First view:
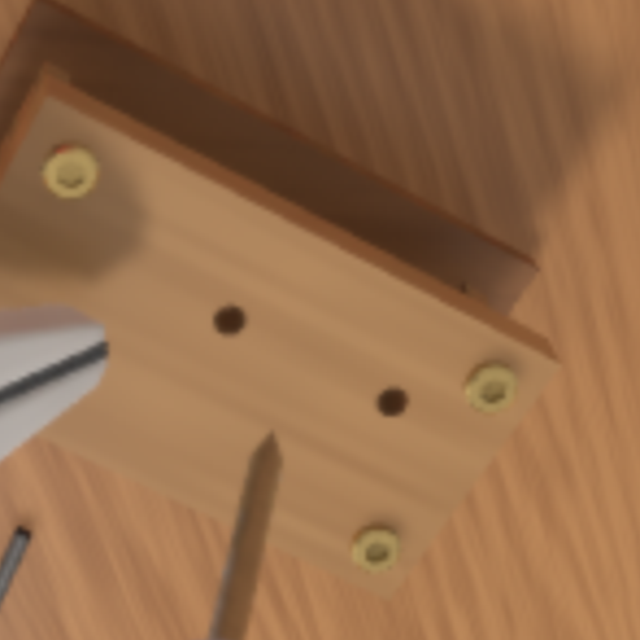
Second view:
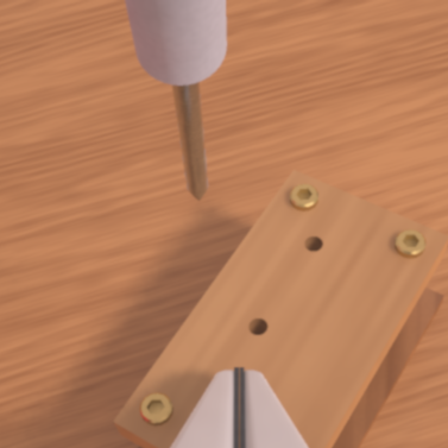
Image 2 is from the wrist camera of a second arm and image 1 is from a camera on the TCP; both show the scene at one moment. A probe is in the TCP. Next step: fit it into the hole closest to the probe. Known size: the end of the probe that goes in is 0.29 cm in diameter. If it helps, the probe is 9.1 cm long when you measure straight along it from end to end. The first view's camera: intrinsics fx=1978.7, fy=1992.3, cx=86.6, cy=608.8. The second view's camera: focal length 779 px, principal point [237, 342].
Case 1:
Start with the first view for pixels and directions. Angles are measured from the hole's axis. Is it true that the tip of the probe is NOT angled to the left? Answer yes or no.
yes

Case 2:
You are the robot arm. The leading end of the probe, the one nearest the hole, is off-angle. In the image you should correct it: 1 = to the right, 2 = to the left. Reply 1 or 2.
2

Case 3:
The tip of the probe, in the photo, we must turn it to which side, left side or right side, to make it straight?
left

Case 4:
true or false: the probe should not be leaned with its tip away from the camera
false

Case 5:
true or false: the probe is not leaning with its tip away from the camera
true

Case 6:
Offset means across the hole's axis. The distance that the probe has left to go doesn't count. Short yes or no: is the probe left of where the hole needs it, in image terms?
No

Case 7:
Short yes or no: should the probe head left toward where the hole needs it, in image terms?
Yes

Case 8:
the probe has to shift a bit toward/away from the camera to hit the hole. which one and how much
away, 6 mm
